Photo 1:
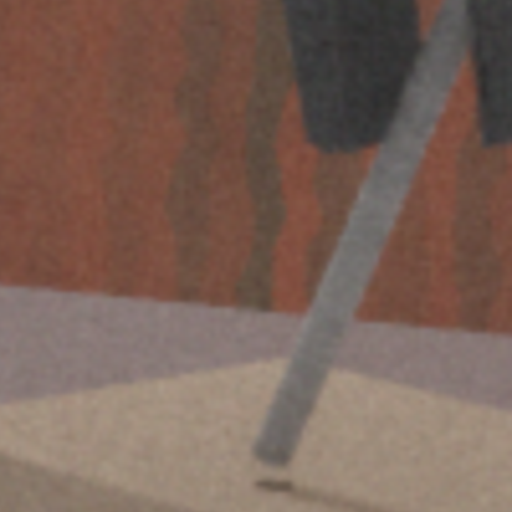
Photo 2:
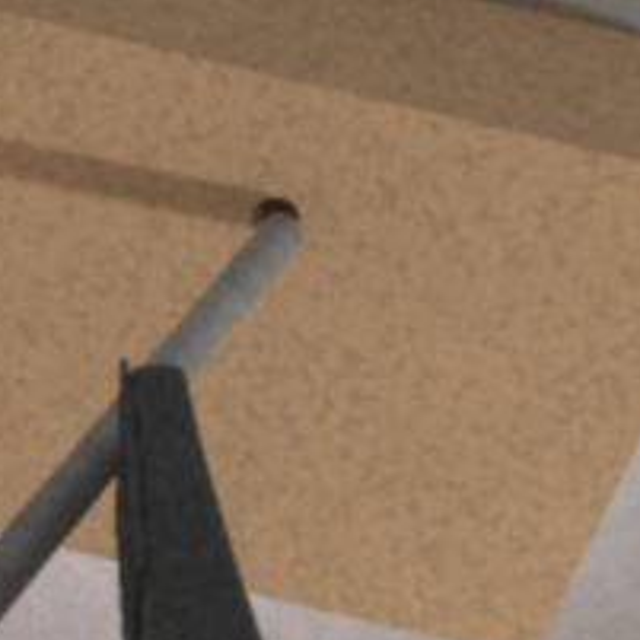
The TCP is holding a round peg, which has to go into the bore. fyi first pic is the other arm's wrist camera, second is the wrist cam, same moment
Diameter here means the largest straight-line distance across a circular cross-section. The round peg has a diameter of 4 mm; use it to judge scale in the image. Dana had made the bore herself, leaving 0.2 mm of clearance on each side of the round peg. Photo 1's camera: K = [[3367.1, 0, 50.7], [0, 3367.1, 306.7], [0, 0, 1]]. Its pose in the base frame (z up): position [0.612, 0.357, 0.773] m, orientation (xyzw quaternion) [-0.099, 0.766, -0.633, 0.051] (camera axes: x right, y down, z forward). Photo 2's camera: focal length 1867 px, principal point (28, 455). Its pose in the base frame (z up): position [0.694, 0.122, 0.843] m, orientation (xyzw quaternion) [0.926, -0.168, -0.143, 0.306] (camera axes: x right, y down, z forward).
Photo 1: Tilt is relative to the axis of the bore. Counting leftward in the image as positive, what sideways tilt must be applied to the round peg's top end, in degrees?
18°
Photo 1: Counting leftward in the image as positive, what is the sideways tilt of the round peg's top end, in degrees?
-18°
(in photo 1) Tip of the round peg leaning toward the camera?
No
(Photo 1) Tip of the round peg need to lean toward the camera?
Yes
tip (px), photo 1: (269, 458)
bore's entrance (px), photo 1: (275, 485)
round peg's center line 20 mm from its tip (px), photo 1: (346, 278)
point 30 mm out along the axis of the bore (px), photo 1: (293, 181)
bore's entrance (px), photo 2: (275, 217)
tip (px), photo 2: (282, 232)
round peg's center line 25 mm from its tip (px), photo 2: (160, 382)
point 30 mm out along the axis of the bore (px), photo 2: (252, 411)
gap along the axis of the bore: 2.6 mm
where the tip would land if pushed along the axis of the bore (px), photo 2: (284, 217)
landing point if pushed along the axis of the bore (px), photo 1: (268, 483)
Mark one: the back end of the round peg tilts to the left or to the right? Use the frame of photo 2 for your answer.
left
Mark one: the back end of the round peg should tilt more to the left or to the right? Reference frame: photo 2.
right
